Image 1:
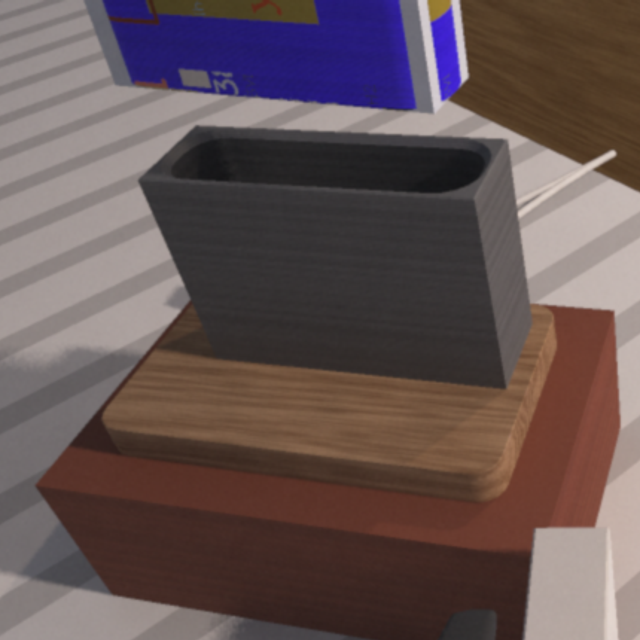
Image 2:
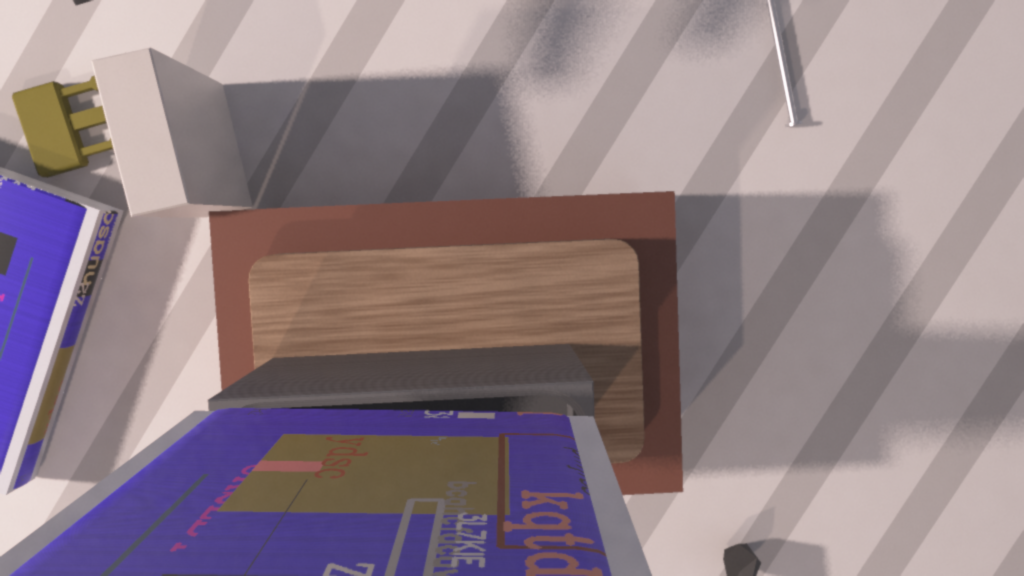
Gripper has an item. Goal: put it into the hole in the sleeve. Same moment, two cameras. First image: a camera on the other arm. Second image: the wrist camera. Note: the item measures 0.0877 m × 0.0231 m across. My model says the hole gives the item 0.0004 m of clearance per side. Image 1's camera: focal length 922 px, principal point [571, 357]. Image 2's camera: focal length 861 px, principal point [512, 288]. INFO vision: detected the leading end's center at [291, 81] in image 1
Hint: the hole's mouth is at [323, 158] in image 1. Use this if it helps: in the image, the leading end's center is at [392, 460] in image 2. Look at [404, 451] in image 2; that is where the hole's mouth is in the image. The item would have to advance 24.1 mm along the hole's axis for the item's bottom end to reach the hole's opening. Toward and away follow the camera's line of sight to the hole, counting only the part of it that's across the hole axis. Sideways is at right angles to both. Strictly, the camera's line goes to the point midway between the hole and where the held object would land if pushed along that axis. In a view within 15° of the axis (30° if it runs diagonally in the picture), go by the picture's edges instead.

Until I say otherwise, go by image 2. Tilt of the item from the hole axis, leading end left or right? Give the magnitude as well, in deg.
0°

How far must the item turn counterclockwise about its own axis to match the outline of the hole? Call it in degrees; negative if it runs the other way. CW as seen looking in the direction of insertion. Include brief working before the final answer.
Across its leading end, its midline runs from [193, 457] to [589, 462]
Matched to the hole, that would run from [194, 469] to [589, 451]
So it's rolled about 3° clockwise
Answer: 3

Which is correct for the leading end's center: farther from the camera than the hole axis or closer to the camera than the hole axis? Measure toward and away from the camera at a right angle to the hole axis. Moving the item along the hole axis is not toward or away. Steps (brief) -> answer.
Image 2: leading end at [392, 460], hole at [404, 451]
Image 1: leading end at [291, 81], hole at [323, 158]
Let g be the gap along the axis, d the offset away from image 2's camera, and s the offset to the right in image 2
s ≈ -2.0 mm
In image 2 it looks 2.7 mm out along the axis: 0.28 g + 0.96 d + 0.02 s = 2.7
In image 1 it looks 19.6 mm out along the axis: 0.89 g + 0.26 d + 0.38 s = 19.6
Solving: g = 24.1 mm, d = -4.2 mm
Answer: Closer

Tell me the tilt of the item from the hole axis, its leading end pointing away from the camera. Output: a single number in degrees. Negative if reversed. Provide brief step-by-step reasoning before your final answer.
If it were straight, the item would be seen about 17° from end-on
It's seen about 20° from end-on
Its rear end leans 20 - 17 = 3° farther from the camera, so its leading end points closer to the camera
Answer: -3
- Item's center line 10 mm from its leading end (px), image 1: [281, 41]
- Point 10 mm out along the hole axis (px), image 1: [313, 124]
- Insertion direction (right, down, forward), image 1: [0.07, 0.74, 0.66]
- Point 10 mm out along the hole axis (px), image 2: [400, 462]
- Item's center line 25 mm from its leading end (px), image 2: [374, 502]
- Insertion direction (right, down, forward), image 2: [-0.03, -0.08, 1.00]
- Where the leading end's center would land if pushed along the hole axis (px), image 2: [402, 433]
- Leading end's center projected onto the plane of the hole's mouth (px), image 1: [316, 167]

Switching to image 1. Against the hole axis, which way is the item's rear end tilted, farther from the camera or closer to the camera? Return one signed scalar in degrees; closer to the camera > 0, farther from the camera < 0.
-2

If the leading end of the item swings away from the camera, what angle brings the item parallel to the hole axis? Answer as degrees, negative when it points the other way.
2
